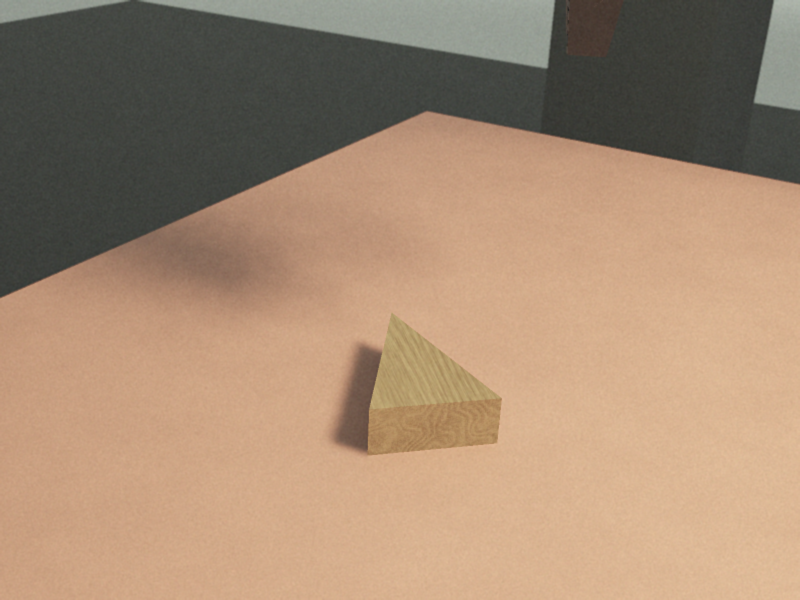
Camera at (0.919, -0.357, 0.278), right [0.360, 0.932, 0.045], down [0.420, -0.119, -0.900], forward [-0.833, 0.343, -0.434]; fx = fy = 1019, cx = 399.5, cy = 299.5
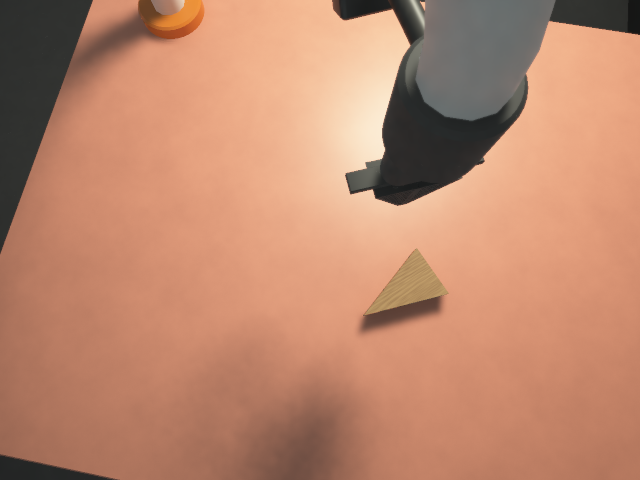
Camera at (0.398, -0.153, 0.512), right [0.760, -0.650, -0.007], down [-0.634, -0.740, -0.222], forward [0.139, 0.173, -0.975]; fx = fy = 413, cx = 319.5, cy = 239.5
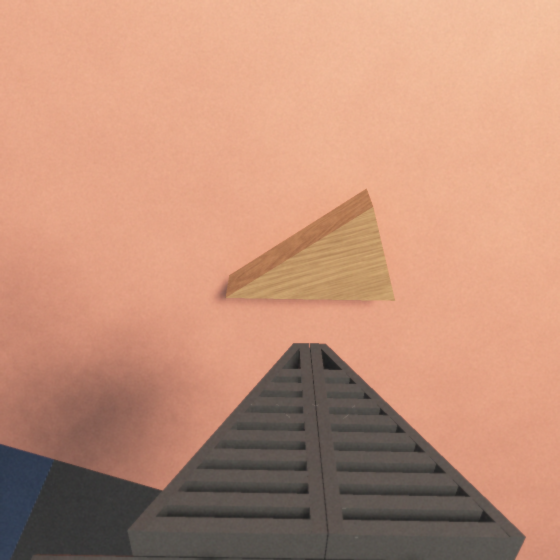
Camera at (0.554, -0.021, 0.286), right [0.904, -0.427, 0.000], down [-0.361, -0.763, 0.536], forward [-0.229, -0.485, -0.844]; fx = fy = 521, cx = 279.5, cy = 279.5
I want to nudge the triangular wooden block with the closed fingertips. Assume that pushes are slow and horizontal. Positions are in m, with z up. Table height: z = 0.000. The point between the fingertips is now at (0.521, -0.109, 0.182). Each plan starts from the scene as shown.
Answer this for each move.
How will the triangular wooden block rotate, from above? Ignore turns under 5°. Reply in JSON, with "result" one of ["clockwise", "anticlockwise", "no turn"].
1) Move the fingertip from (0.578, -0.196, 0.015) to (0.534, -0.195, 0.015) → {"result": "clockwise"}
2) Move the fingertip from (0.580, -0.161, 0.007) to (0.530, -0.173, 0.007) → {"result": "no turn"}
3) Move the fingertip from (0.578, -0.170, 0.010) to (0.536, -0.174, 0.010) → {"result": "no turn"}
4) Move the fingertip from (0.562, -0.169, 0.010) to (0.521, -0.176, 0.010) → {"result": "no turn"}
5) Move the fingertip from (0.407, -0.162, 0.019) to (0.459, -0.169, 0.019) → {"result": "no turn"}
